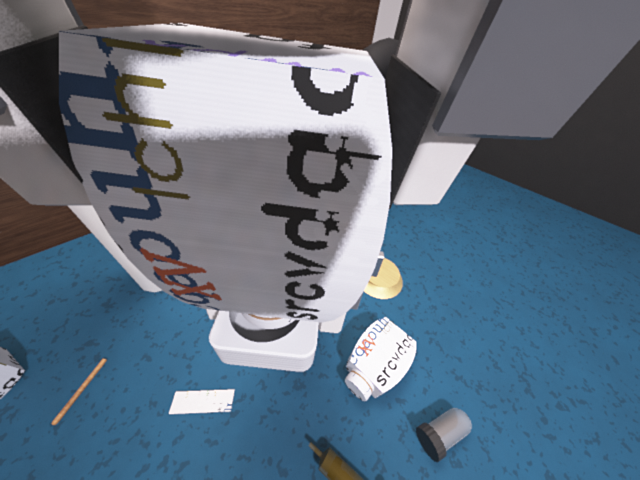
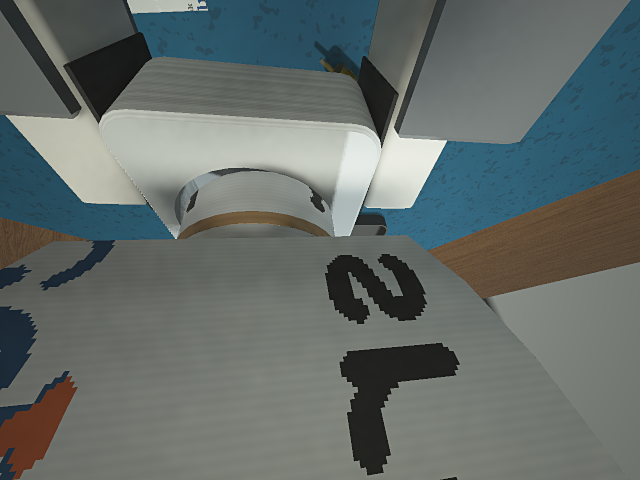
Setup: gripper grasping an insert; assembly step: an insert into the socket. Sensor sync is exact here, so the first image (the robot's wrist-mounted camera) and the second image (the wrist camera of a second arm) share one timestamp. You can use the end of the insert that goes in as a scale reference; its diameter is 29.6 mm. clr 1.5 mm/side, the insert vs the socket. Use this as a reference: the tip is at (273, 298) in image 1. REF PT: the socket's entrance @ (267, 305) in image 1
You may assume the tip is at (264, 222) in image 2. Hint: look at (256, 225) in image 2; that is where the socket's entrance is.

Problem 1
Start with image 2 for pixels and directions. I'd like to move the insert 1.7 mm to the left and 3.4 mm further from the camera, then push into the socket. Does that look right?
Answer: Yes. It's already straight, so go ahead.
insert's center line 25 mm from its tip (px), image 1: (271, 263)
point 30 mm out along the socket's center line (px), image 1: (261, 262)
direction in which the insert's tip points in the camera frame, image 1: [-0.11, 0.69, 0.71]
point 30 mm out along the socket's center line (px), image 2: (242, 375)
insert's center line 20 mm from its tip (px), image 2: (260, 316)
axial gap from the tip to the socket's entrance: 1.5 mm
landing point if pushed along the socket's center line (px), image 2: (264, 217)
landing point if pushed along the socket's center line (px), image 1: (273, 300)
